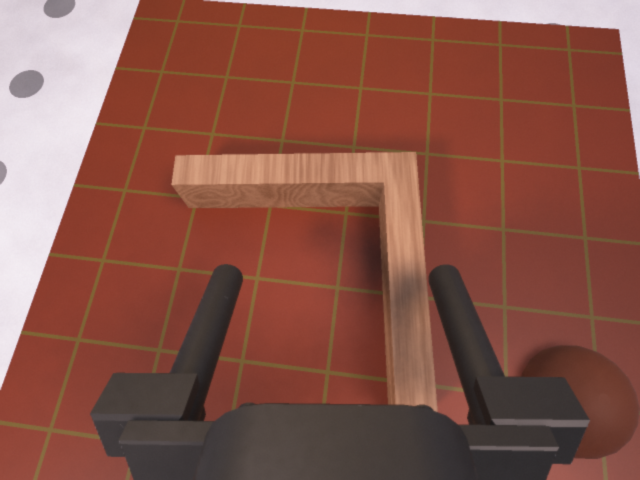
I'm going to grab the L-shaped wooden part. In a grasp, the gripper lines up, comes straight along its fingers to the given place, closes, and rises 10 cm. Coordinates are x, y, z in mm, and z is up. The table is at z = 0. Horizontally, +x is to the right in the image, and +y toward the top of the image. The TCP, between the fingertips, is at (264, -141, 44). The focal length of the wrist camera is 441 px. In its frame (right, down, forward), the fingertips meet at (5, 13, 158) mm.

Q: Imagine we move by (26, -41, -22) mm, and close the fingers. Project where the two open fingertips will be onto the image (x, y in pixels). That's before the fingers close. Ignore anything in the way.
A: (318, 398) and (498, 400)

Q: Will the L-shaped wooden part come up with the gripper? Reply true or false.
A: true
